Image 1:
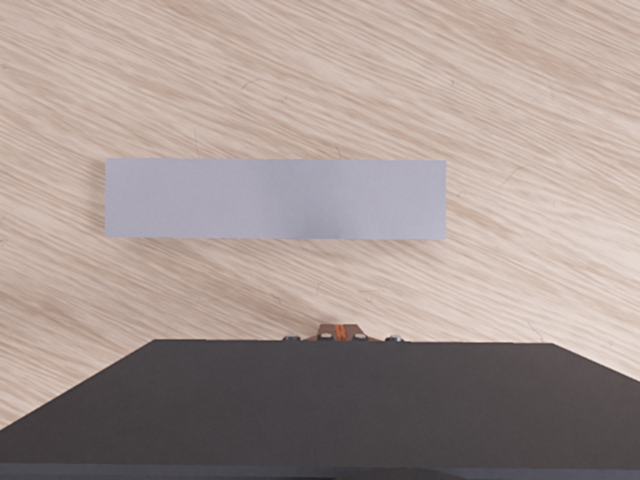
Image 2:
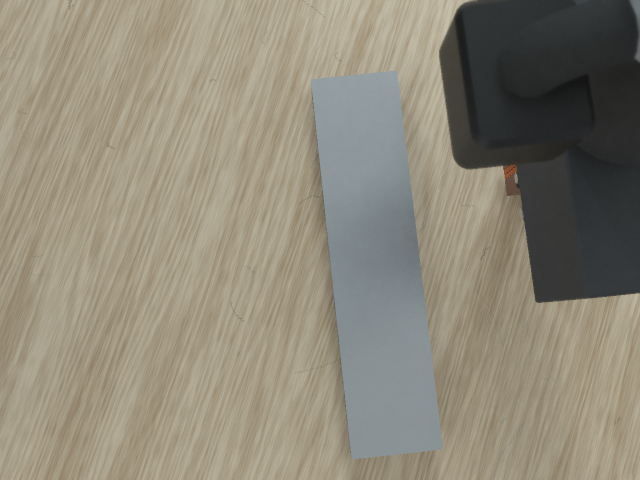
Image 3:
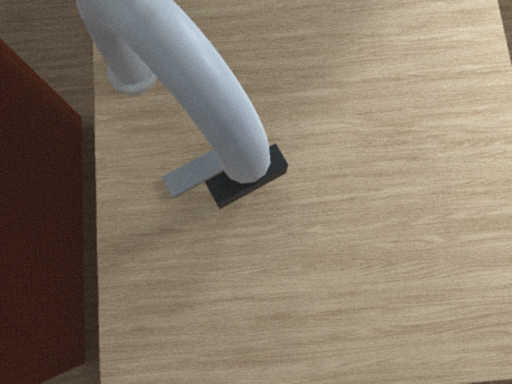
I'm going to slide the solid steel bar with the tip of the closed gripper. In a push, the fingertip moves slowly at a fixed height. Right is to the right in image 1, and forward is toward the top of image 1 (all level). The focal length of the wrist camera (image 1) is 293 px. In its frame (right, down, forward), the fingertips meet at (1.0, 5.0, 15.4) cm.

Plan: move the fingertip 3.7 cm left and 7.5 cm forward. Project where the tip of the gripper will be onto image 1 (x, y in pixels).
(269, 191)

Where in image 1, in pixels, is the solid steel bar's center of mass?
(277, 200)

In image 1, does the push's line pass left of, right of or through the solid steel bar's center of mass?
Through it

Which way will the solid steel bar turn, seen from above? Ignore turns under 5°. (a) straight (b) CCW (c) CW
a
